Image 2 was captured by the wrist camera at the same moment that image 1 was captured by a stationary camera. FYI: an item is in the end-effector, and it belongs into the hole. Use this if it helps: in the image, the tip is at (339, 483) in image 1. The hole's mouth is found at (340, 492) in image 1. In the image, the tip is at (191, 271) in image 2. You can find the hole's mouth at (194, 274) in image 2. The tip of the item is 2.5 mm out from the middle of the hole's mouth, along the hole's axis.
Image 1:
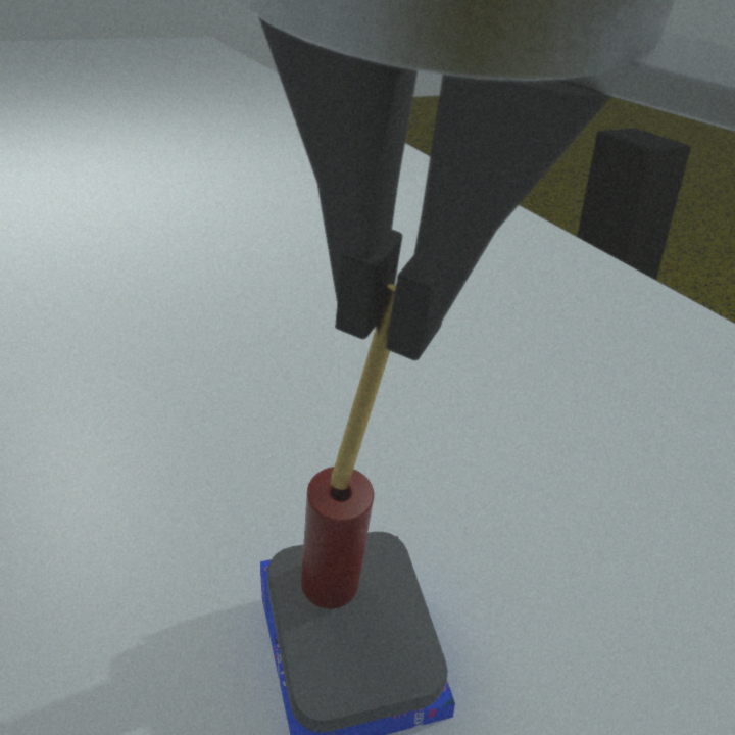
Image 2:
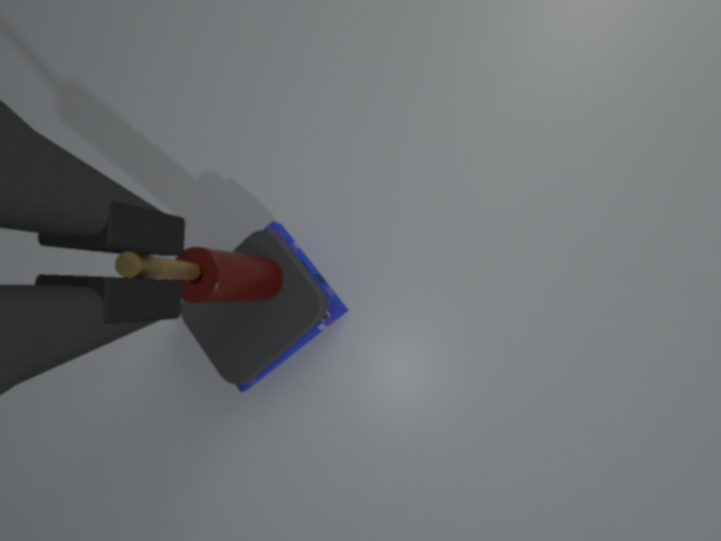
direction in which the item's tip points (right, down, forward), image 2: [-0.12, 0.02, 0.99]

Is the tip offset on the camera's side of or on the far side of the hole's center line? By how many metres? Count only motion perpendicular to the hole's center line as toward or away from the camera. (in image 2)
0.001 m to the camera's side
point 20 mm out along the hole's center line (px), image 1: (346, 447)
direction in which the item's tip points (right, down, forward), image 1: [-0.26, 0.88, 0.40]
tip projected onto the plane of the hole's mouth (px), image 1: (338, 488)

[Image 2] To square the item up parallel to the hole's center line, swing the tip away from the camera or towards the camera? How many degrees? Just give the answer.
22 degrees towards

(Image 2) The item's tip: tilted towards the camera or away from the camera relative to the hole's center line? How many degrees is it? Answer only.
22 degrees away
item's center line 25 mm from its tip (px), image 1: (362, 407)
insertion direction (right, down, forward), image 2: [0.27, 0.04, 0.96]
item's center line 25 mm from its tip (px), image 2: (171, 269)
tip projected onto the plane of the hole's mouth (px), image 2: (196, 271)
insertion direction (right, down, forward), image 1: [-0.10, 0.71, 0.70]
